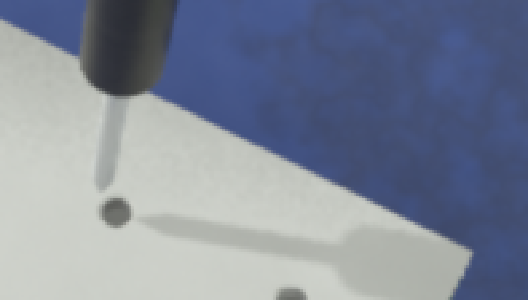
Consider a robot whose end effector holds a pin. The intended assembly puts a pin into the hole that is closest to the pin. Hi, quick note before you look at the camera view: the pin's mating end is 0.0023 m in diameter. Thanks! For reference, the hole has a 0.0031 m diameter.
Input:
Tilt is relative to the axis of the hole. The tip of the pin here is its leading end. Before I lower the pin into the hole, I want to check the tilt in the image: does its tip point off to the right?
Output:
No
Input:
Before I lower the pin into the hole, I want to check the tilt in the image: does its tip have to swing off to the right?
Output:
Yes
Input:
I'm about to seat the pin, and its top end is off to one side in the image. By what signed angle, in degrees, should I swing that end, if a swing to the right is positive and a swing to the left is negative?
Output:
-6°
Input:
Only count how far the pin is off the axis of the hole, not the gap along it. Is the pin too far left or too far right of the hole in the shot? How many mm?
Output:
Left, 1.4 mm
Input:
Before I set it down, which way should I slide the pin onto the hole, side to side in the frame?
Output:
Right
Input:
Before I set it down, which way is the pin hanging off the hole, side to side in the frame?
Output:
Left
